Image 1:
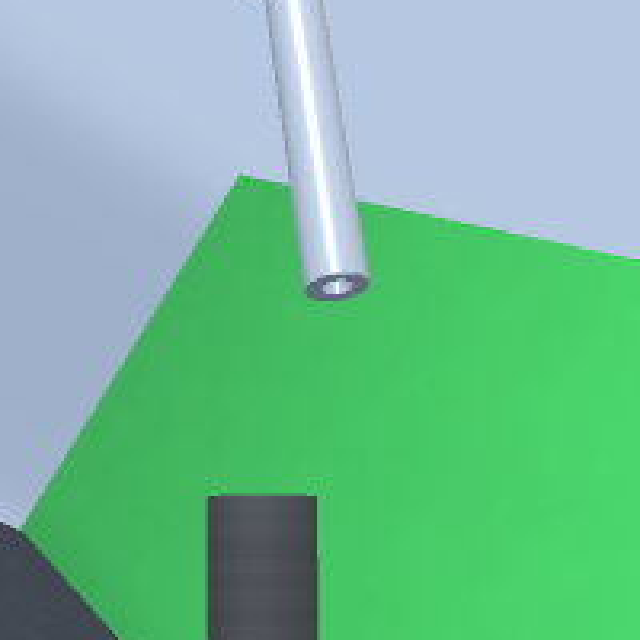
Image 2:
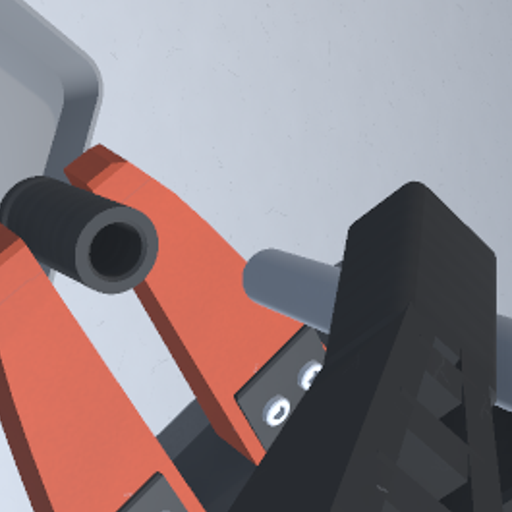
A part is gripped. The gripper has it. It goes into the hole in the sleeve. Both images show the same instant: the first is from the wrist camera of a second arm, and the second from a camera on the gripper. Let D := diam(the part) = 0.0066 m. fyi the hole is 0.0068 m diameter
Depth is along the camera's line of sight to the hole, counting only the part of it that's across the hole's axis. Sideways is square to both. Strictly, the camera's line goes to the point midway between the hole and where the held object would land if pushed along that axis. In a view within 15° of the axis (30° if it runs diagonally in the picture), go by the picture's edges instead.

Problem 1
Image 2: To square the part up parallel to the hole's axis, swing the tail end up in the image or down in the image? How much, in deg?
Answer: 0°

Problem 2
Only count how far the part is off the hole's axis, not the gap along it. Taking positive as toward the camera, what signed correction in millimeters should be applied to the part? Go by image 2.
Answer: +8.8 mm

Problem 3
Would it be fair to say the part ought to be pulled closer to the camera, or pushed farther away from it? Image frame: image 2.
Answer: pulled

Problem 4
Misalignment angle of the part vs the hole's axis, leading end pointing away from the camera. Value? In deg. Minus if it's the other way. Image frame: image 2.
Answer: 13

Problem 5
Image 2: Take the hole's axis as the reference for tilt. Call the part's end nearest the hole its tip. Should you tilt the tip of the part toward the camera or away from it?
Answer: toward
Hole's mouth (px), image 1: (261, 496)
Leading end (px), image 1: (337, 287)
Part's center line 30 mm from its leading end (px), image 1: (300, 42)
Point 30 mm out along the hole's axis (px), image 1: (260, 205)
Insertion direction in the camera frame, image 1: [0.00, 0.96, -0.29]
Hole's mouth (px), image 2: (117, 250)
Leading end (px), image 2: (269, 277)
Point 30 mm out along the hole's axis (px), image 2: (240, 304)
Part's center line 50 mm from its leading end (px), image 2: (473, 349)
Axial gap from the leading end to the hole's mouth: 0.0197 m
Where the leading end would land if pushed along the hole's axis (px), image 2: (189, 245)
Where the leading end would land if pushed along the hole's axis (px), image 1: (341, 493)

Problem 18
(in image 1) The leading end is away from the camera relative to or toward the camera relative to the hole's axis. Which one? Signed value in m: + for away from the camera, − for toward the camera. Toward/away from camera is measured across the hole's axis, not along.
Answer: -0.0058
